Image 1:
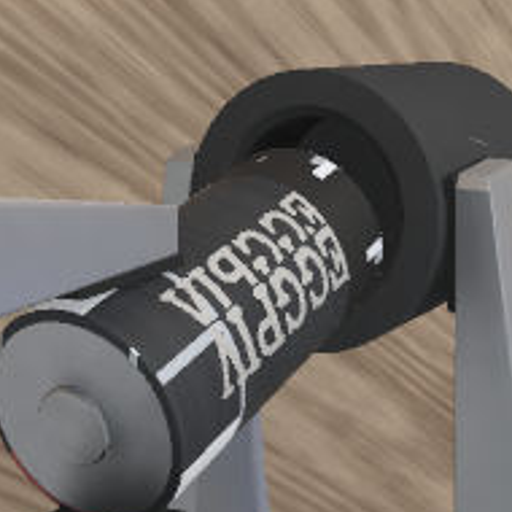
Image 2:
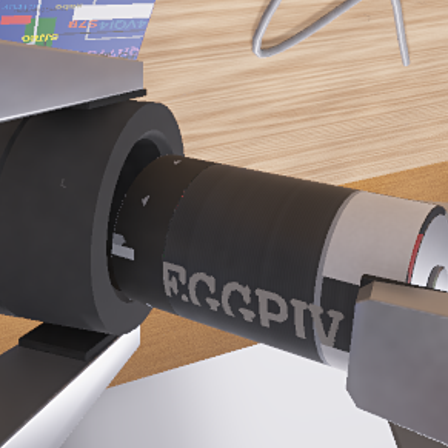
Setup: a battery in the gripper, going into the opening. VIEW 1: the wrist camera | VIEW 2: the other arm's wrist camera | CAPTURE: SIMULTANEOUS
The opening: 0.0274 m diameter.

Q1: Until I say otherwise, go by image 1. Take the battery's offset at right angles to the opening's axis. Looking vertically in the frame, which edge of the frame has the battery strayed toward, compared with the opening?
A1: The bottom edge
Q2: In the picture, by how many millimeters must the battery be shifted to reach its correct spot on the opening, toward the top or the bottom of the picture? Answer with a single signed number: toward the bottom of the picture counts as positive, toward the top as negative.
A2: -2.8 mm
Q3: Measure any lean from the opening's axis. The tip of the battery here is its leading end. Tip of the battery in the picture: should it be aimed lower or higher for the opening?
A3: lower
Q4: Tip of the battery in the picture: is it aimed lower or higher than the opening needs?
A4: higher
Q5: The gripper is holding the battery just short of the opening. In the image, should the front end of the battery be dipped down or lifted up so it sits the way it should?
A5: down
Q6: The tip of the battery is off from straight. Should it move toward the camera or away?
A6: away
